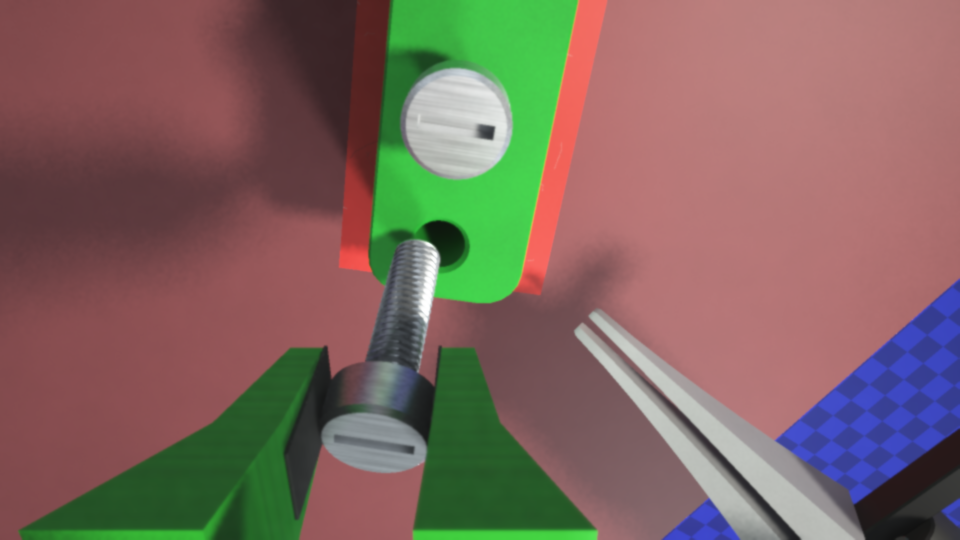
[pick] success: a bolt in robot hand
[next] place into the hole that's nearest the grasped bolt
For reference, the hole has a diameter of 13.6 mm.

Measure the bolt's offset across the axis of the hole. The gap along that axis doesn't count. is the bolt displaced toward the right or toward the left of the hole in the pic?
toward the left

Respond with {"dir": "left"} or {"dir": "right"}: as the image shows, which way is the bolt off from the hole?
{"dir": "left"}

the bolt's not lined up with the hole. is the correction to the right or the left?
to the right

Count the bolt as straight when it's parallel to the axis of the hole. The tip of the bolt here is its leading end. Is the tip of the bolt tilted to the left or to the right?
The tip is tilted to the right.

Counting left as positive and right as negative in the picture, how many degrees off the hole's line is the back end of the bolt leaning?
2°

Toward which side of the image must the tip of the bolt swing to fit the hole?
Left

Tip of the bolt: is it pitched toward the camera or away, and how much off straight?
Toward, 16°

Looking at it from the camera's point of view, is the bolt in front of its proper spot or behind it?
behind
